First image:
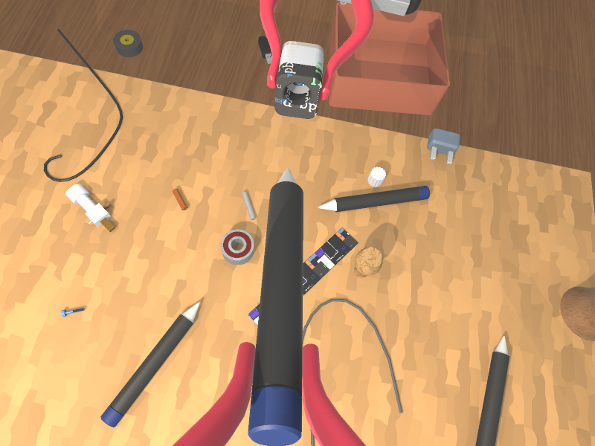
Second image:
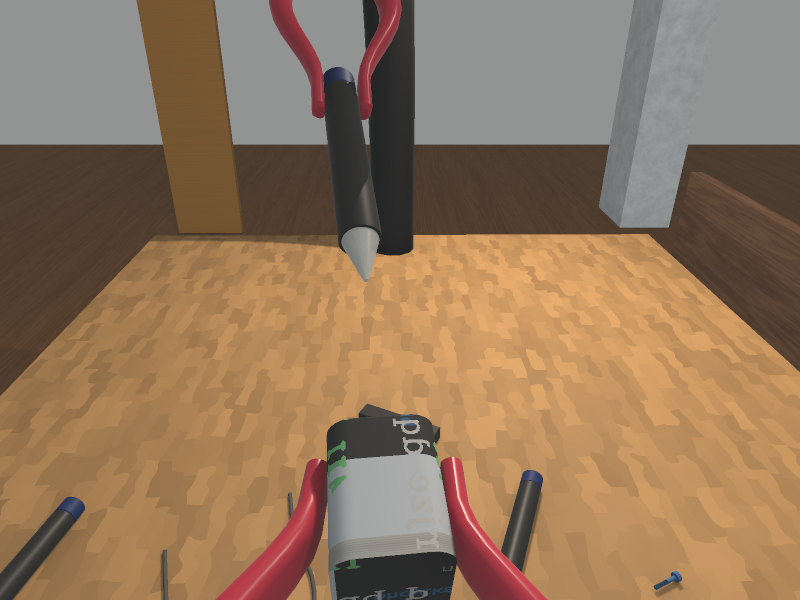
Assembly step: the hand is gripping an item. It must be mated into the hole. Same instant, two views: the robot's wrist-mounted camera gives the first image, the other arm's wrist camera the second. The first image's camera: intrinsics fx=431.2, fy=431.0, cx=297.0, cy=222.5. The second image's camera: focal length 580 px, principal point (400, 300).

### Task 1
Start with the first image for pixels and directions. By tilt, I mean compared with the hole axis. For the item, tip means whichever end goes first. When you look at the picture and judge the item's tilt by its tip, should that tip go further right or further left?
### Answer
The tip should go further right.
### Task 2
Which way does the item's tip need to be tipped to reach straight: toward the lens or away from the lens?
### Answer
Toward the lens, by 9°.
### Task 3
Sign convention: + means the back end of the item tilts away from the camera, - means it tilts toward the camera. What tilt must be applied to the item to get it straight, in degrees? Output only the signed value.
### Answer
+9
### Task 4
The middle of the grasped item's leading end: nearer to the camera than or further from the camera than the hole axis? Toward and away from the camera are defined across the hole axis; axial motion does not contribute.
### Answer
Nearer
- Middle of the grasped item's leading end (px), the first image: (288, 169)
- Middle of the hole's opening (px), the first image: (297, 95)
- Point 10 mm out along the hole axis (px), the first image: (296, 105)
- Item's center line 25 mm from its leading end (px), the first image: (286, 199)
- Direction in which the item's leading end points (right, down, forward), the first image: [0.02, -0.71, 0.71]
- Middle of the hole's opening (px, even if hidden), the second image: (380, 444)
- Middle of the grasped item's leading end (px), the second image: (366, 280)
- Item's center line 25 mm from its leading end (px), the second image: (359, 233)
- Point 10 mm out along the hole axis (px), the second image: (377, 416)
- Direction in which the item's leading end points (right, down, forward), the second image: [0.14, 0.76, -0.63]
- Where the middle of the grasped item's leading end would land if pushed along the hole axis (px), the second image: (381, 436)
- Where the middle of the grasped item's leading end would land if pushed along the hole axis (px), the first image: (297, 90)
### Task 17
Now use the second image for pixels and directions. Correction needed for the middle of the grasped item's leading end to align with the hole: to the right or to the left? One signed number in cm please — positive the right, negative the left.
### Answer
-0.1
